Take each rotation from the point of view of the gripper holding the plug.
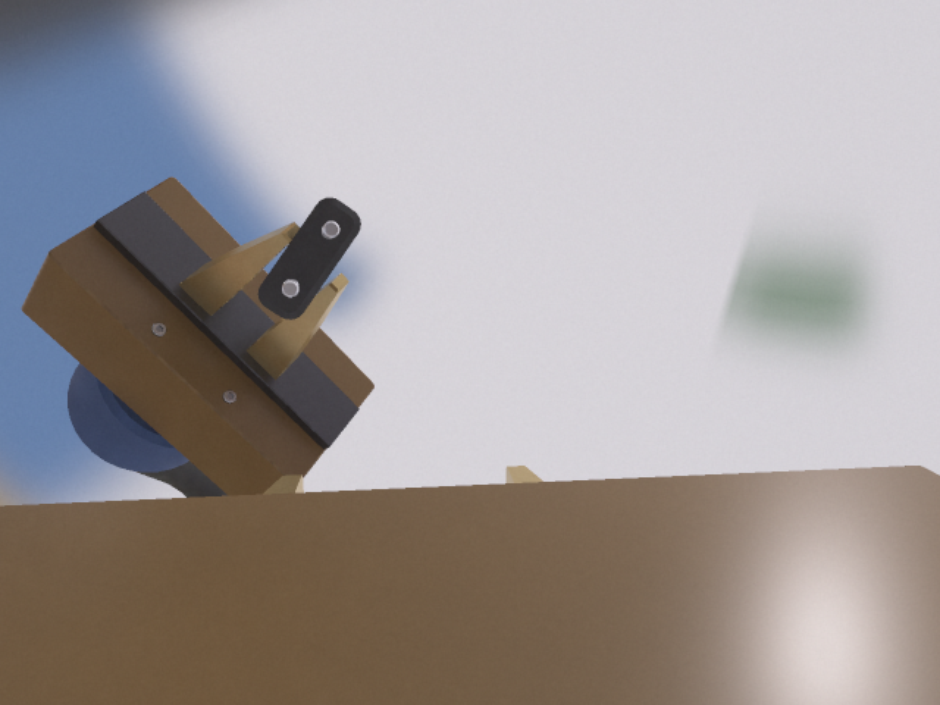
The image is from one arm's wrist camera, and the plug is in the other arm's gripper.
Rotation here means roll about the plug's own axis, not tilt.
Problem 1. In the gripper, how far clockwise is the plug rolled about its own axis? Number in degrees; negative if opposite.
13
